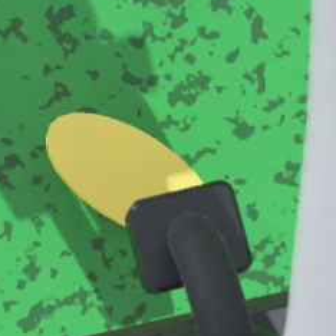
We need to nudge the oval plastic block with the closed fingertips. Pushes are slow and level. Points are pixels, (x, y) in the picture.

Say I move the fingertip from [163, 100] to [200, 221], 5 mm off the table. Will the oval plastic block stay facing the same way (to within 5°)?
No.

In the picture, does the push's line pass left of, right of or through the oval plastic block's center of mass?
Right of it

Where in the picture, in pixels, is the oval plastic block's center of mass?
[127, 177]

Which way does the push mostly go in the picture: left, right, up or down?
down
